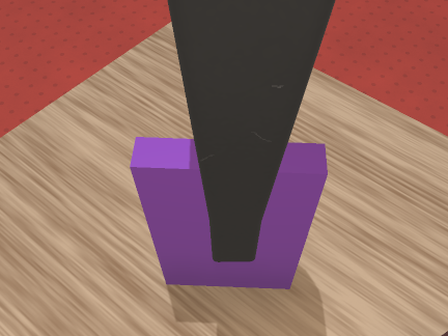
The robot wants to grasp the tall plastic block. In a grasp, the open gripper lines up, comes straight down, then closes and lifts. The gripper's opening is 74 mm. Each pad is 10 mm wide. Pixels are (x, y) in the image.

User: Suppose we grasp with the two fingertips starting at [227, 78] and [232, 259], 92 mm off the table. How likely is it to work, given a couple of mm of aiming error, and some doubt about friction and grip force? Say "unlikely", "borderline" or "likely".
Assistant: borderline
